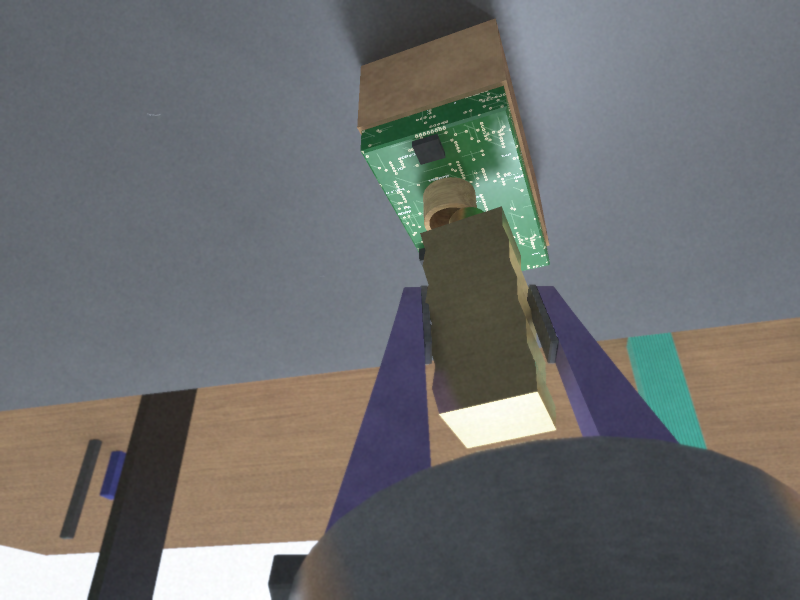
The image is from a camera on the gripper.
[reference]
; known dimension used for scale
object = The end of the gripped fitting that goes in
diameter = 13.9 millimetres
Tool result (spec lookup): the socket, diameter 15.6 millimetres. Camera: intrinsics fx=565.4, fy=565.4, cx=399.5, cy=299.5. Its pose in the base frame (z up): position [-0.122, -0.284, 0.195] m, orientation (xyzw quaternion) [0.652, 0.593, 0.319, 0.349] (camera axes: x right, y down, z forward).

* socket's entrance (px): (451, 222)
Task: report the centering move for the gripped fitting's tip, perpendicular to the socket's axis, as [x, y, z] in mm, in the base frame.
[1.3, -6.0, 0.0]
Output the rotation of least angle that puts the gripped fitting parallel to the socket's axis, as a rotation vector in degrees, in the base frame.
[2, 5, 0]
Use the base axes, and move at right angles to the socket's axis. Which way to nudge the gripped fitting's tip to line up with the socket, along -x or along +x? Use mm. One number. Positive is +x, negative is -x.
1.3
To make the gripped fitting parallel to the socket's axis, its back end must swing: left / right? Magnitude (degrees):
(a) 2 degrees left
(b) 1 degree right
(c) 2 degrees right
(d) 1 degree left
a
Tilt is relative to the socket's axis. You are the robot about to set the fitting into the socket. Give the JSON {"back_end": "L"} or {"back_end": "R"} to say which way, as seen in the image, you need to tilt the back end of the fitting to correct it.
{"back_end": "L"}
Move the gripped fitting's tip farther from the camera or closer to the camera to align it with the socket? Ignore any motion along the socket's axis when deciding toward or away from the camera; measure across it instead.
farther
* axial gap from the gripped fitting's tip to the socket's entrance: 1.0 mm
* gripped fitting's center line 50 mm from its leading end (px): (486, 336)
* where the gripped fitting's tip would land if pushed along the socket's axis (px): (468, 219)
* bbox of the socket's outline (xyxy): [429, 207, 472, 236]
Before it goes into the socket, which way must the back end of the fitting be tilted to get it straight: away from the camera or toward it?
The back end must be tilted 5° away from the camera.
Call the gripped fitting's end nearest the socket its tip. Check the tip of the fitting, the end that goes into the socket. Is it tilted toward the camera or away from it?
Away from it
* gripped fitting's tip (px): (468, 221)
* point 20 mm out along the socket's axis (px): (454, 267)
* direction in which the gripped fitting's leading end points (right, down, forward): [-0.03, -0.78, 0.63]
